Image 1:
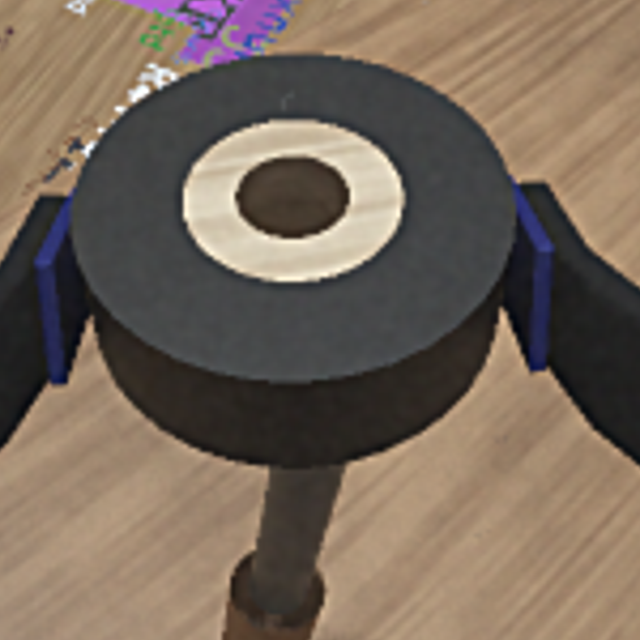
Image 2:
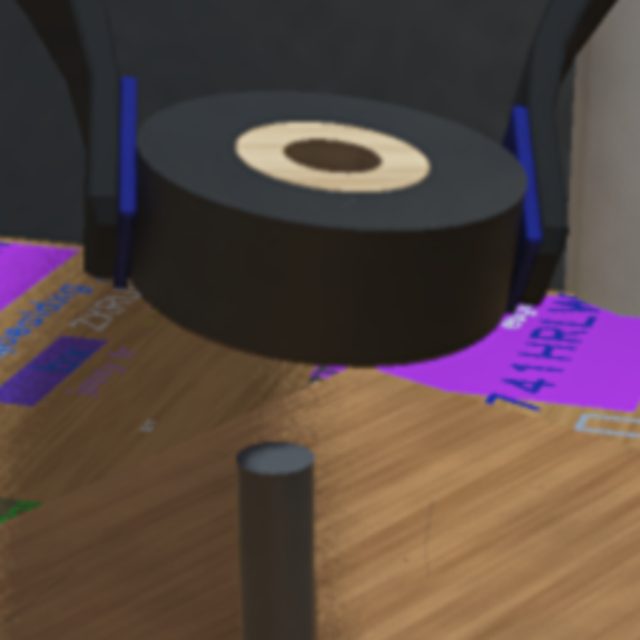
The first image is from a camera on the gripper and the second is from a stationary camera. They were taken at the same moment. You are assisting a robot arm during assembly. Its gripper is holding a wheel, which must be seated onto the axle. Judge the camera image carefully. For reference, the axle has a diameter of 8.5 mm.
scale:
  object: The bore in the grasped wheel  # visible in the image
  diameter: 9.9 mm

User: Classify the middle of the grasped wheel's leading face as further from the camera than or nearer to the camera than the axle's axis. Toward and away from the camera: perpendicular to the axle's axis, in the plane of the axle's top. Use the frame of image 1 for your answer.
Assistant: further
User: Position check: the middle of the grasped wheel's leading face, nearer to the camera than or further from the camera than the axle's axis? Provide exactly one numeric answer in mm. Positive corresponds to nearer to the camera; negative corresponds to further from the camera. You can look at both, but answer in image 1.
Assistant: -2.1
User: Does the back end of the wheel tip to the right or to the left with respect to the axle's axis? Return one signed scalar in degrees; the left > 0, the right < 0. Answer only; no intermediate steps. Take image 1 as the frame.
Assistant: +7.2
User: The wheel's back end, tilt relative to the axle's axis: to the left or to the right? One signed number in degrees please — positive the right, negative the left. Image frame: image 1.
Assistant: -7.2
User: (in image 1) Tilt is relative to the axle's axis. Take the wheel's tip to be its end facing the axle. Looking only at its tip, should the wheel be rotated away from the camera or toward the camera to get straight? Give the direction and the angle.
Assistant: Away from the camera, 2.4°
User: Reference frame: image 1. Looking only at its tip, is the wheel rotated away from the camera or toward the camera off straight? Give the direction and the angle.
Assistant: Toward the camera, 2.4°
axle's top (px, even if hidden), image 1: (318, 423)
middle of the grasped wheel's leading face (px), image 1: (295, 297)
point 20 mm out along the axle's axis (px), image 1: (342, 321)
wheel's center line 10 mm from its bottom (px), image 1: (293, 226)
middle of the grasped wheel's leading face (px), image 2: (316, 290)
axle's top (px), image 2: (274, 457)
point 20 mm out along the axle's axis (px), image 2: (271, 277)
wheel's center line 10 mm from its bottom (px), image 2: (327, 195)
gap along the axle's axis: 19.4 mm
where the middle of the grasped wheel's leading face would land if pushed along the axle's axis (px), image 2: (317, 466)
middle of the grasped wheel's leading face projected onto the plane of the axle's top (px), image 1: (277, 398)
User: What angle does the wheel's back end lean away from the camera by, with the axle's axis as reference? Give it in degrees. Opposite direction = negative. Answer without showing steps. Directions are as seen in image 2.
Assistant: -3.2
